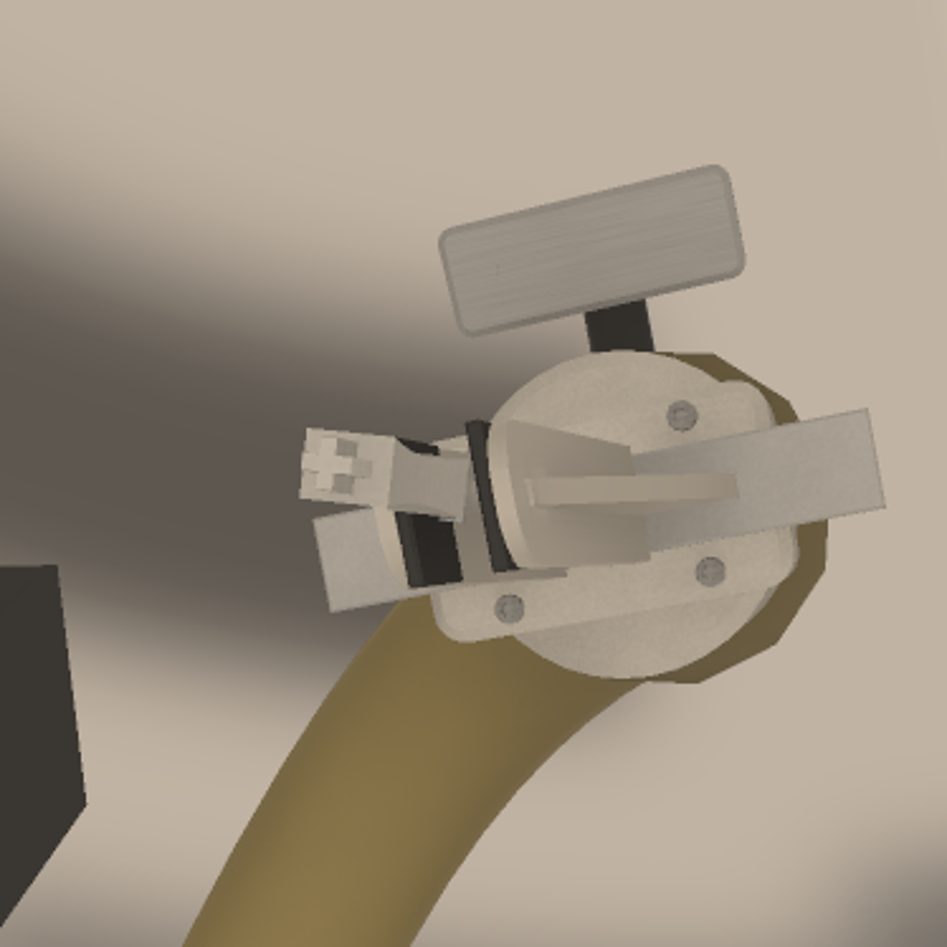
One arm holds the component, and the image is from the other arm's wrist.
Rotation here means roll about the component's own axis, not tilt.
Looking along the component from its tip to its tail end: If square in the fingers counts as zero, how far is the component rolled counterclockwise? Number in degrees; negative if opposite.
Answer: -17
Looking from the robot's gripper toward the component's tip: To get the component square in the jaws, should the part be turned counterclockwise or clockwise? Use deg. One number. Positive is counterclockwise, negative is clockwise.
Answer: -17
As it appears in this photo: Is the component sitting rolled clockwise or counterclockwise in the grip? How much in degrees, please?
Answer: Clockwise, 17 degrees
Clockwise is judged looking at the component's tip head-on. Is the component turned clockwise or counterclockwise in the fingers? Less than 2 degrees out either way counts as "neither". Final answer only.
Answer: Clockwise
